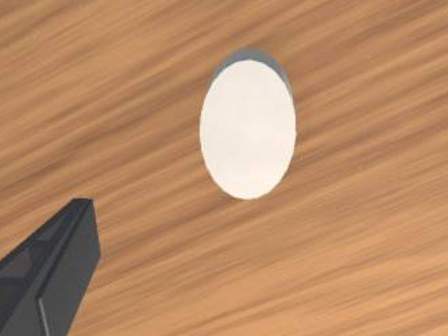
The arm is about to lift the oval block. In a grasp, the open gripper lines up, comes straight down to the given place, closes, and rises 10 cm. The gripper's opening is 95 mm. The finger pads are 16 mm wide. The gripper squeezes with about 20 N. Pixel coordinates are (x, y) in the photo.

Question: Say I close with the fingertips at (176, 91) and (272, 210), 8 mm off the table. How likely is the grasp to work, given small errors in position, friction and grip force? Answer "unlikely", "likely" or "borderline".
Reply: unlikely
